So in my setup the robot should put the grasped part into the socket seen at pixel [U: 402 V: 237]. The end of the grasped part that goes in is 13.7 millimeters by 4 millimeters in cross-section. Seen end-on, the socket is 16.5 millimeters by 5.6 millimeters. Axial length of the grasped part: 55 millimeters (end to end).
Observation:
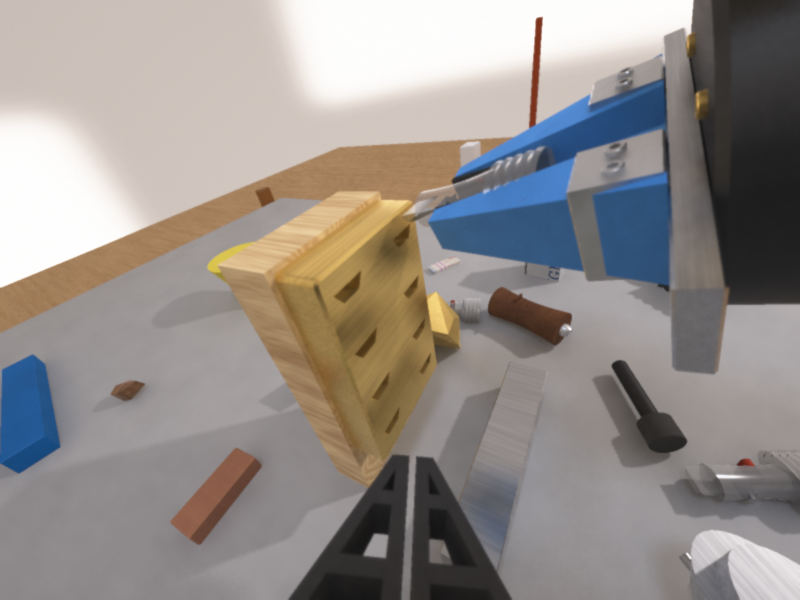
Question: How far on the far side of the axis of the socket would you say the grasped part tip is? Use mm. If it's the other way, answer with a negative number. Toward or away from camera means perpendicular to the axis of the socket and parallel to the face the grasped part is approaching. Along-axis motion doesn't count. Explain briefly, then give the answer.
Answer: Tip at (411, 213), socket at (402, 237)
Gap along the axis ≈ 3.4 mm
Pushed straight in, it lands at (404, 213)
Its miss has a component of 0.1 px to the near side
Scale that way ≈ 1.12 px/mm
Offset = 0.1 / 1.12 = 0.1 mm
So: -0.1

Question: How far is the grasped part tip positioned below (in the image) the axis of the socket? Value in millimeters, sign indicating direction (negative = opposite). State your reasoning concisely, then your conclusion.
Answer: Tip at (411, 213), socket at (402, 237)
Gap along the axis ≈ 3.4 mm
Pushed straight in, it lands at (404, 213)
Its miss has a component of 23.9 px toward the top of the picture
Scale that way ≈ 2.39 px/mm
Offset = 23.9 / 2.39 = 10.0 mm
So: -10.0

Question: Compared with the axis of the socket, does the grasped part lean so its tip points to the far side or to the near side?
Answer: Far side

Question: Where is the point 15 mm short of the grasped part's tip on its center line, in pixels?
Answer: (440, 205)

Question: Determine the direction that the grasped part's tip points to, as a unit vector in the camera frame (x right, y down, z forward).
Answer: [-0.75, 0.04, 0.66]

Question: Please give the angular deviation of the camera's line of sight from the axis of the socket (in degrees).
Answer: 61

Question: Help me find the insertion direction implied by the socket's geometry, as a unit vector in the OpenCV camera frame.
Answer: [-0.87, -0.16, 0.47]

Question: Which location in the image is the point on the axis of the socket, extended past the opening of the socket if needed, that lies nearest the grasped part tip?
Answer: (409, 237)
